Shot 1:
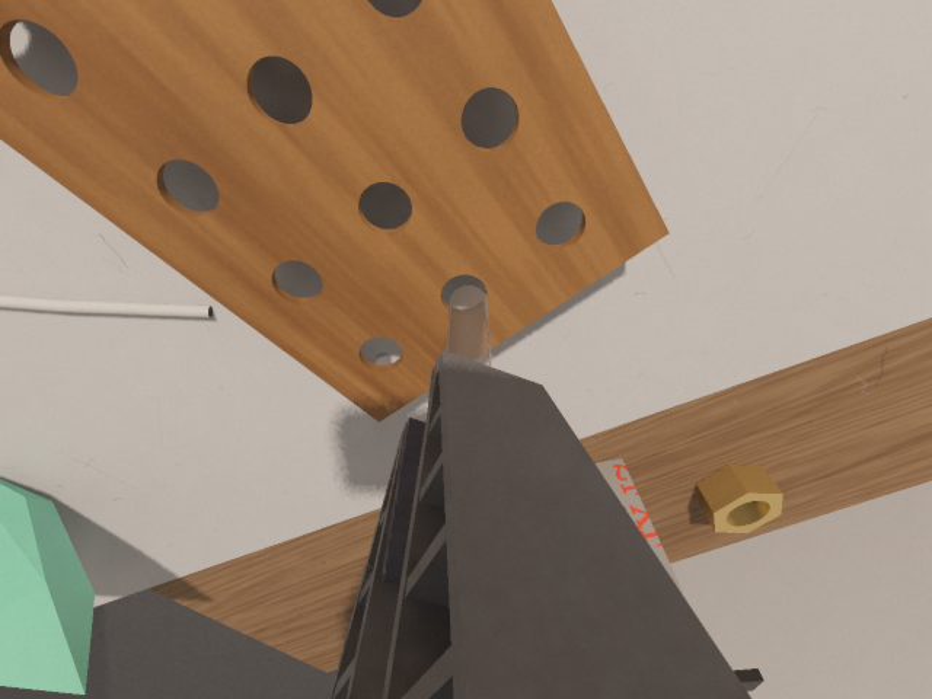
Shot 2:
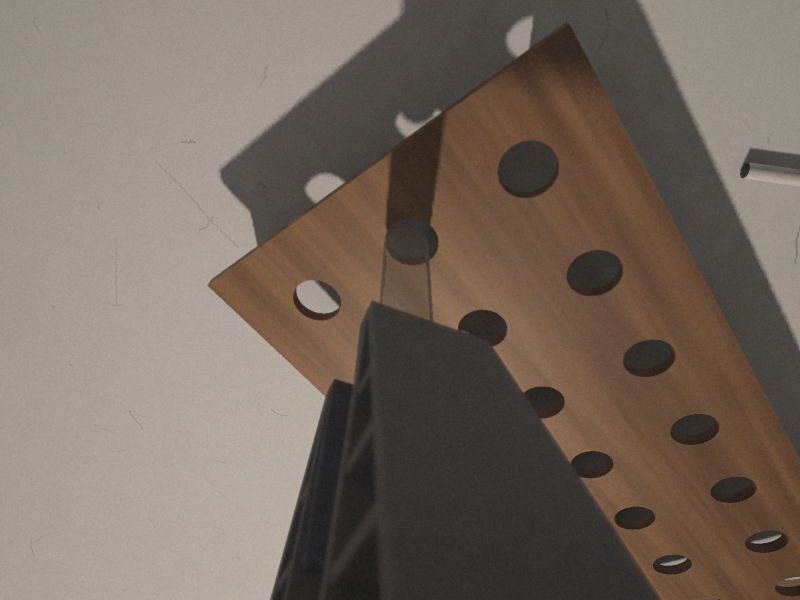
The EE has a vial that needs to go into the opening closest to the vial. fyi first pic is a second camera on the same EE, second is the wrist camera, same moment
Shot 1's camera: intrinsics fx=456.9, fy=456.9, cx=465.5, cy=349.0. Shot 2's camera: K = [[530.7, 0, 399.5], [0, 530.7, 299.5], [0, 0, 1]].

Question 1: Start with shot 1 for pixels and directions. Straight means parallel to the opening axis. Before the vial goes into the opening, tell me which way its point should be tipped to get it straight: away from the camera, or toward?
Toward
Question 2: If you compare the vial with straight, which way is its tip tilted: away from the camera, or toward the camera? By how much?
Away from the camera, 2 degrees
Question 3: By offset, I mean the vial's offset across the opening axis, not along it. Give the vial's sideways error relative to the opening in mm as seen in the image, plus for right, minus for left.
+0.9 mm
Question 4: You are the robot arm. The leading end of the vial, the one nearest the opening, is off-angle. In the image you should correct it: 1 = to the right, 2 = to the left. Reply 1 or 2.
2
